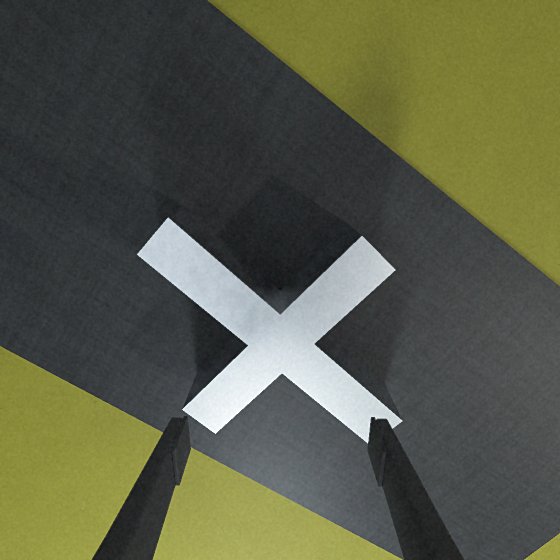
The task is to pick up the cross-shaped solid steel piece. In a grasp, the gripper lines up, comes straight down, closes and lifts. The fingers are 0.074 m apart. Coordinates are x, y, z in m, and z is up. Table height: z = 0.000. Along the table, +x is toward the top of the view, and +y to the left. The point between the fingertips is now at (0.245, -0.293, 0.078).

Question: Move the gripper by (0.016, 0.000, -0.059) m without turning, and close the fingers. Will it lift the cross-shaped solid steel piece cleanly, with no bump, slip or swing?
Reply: Yes.

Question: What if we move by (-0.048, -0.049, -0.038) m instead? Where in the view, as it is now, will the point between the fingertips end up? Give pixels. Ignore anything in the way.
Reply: (366, 452)

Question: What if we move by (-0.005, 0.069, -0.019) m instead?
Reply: (133, 411)

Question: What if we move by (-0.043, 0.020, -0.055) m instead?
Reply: (245, 423)

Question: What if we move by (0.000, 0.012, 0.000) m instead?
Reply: (249, 433)
